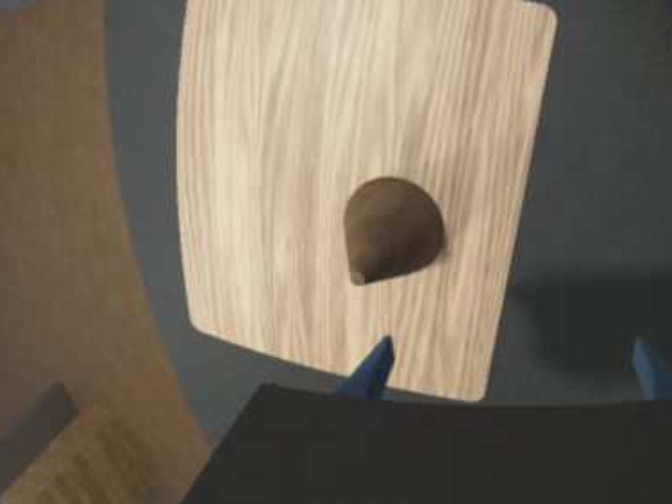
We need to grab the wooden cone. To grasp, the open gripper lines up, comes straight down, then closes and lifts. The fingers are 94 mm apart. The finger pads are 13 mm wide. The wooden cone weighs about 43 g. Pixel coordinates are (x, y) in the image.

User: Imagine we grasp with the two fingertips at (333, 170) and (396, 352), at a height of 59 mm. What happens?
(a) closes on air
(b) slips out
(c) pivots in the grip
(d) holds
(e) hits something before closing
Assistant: d
